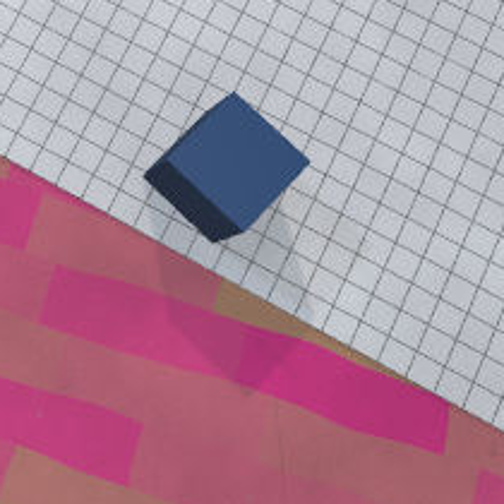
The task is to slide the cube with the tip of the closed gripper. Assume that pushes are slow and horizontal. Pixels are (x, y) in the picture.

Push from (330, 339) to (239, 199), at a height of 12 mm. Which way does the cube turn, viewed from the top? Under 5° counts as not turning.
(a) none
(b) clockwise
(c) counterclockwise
a

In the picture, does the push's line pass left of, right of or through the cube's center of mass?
Through it
